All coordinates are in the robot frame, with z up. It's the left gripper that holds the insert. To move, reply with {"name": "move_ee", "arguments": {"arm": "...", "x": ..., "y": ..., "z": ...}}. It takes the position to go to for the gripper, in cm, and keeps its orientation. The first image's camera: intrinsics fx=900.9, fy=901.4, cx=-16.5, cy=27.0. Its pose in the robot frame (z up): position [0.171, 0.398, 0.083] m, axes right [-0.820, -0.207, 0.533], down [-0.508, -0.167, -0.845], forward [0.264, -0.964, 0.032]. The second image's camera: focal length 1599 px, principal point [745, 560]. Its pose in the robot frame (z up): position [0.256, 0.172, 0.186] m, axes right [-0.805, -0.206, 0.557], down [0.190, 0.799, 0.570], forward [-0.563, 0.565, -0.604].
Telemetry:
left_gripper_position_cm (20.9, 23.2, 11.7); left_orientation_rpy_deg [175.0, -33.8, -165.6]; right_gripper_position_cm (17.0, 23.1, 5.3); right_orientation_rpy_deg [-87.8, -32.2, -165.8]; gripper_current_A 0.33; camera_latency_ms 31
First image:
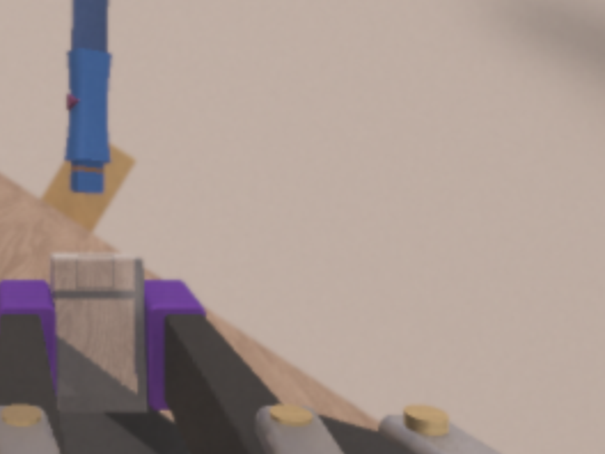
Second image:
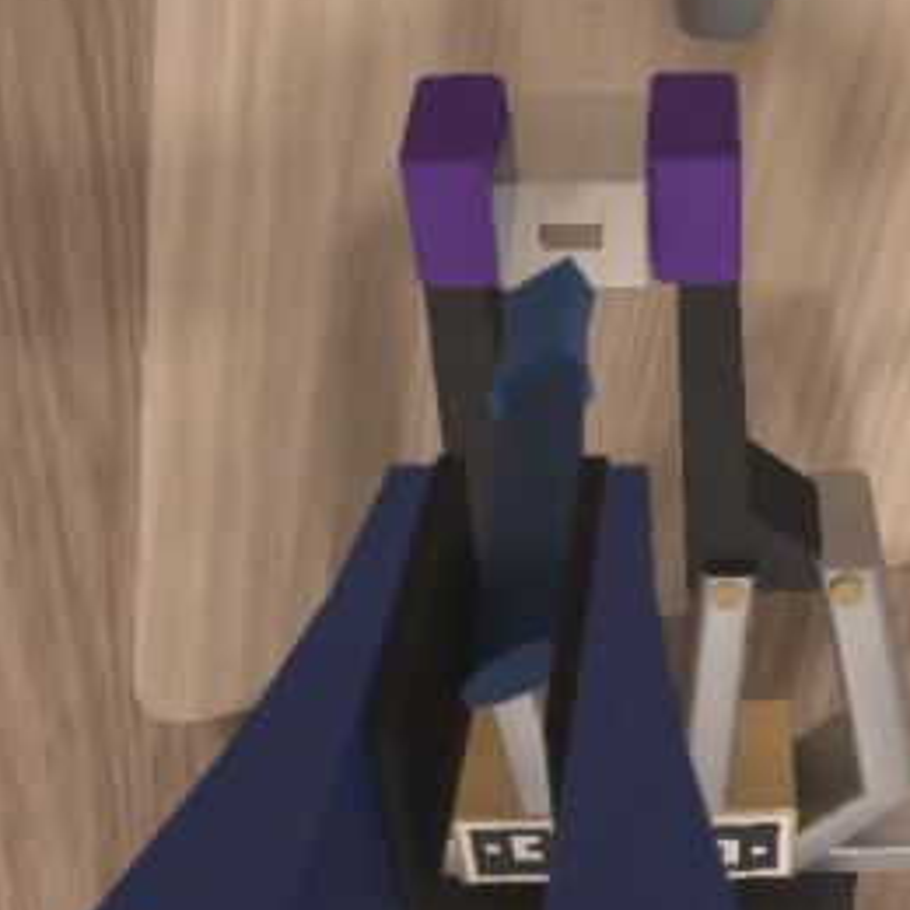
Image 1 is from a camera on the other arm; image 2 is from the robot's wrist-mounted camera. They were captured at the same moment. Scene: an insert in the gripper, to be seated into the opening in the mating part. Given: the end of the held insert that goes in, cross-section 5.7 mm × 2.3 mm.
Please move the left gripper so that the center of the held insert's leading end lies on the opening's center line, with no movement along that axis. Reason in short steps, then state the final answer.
Now at (20.9, 23.2, 11.7)
Move by (-0.1, 0.0, 0.1)
x: 20.9 - 0.1 = 20.8
y: 23.2 + 0.0 = 23.2
z: 11.7 + 0.1 = 11.8
Answer: {"name": "move_ee", "arguments": {"arm": "left", "x": 20.8, "y": 23.2, "z": 11.8}}
